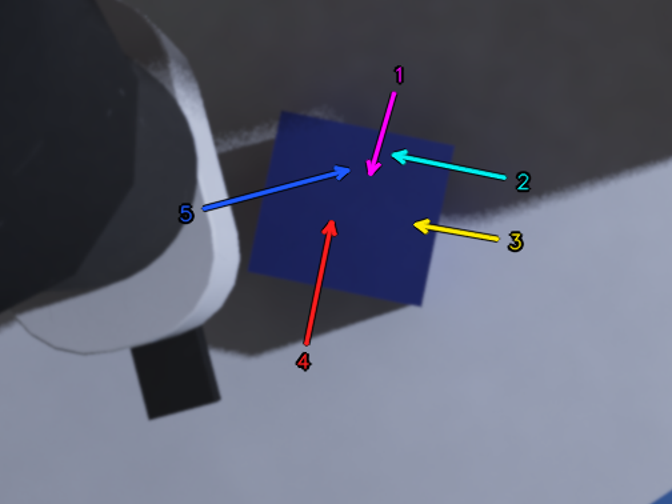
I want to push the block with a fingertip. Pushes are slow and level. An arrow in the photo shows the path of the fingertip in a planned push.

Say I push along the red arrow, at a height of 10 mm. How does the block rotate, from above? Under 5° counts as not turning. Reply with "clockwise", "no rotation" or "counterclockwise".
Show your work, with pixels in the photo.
The push goes from [306, 343] to [331, 222].
In the photo, it goes mostly up.
The center of mass is at [355, 213].
The push's line passes left of the center of mass.
Pushing up, left of the center of mass, turns it clockwise.
Answer: clockwise
